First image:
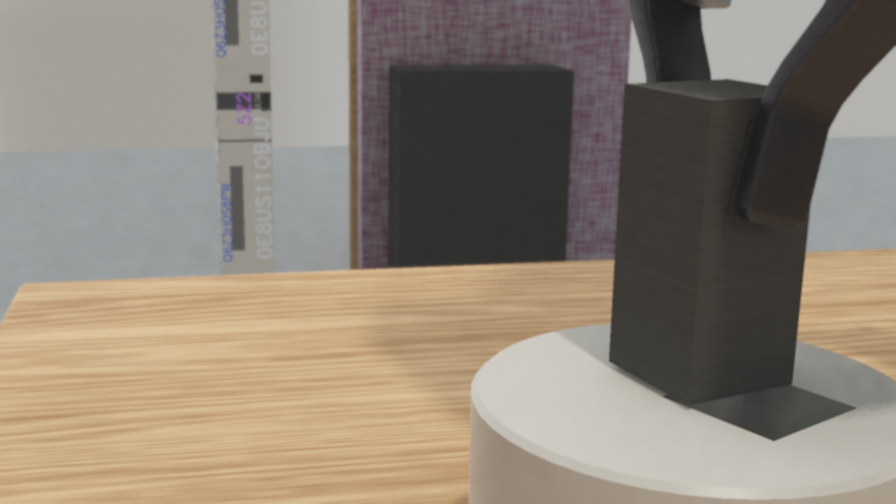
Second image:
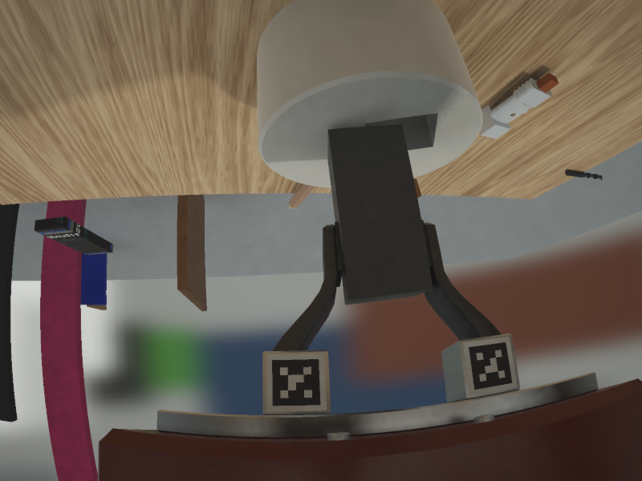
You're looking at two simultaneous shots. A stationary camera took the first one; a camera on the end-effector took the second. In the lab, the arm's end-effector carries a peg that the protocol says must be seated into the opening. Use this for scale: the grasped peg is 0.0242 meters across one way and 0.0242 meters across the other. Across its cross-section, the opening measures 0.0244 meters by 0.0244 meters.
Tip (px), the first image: (698, 372)
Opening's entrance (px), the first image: (758, 402)
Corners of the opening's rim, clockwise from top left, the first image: (661, 396), (745, 369), (857, 408), (773, 441)
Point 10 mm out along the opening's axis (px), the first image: (763, 349)
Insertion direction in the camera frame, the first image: [-0.02, 0.97, 0.25]
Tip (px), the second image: (362, 144)
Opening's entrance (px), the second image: (402, 135)
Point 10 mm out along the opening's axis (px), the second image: (407, 161)
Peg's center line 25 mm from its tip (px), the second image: (373, 211)
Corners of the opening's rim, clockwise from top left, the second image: (364, 123), (438, 113), (433, 146), (370, 155)
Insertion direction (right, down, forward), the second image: [-0.09, -0.97, 0.24]
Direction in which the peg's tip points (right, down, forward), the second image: [-0.10, -0.97, 0.24]
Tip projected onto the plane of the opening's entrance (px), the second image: (361, 141)
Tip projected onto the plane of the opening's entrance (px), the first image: (697, 378)
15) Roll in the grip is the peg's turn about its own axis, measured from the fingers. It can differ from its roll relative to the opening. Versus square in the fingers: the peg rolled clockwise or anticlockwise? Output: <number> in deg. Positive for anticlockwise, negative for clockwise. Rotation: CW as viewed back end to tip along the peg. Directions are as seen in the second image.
2
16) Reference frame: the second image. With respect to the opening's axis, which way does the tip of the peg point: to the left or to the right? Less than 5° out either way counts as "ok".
ok
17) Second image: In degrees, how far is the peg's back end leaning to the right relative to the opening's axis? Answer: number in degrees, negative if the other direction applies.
0
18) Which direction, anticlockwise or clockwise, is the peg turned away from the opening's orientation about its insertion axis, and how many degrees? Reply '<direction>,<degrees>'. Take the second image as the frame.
clockwise,11
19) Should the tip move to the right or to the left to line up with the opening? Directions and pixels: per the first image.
Right
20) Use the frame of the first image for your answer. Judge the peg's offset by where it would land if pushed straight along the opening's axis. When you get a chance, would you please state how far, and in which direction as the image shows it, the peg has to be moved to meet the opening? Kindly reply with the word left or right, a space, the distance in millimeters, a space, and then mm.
right 11 mm
